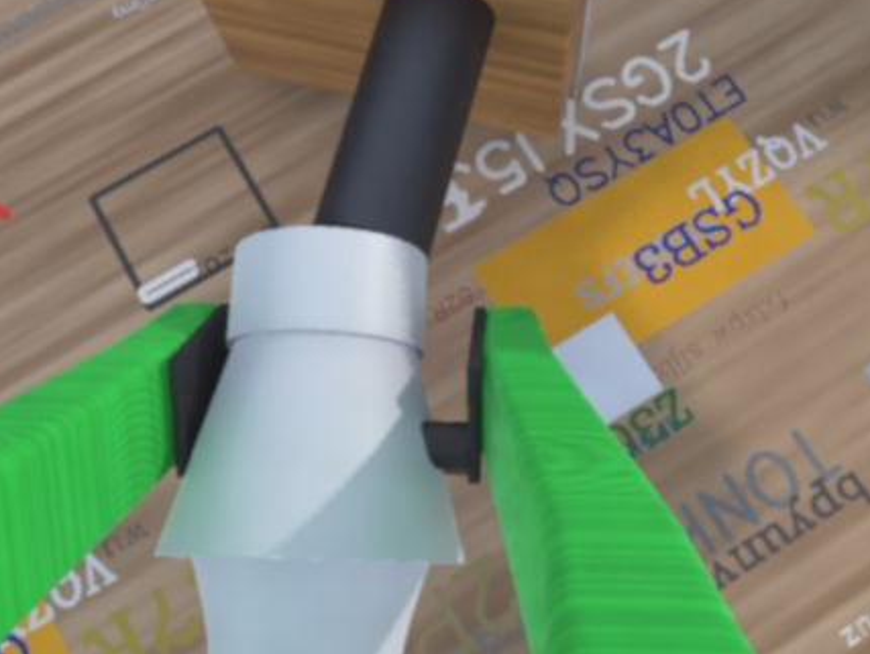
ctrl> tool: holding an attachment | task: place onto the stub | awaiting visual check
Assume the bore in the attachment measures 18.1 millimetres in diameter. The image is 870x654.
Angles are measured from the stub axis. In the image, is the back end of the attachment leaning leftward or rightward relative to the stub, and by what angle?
Rightward, 13°

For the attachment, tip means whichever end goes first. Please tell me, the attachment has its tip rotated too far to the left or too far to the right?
Too far to the left.

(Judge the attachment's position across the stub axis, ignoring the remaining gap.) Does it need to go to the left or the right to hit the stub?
right

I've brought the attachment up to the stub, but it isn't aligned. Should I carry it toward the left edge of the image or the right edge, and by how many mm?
The right edge, 4.7 mm

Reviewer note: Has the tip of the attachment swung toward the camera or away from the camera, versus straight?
The tip has swung 3° away from the camera.

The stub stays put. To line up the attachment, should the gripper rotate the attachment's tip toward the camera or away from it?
Rotate the tip 3° toward the camera.
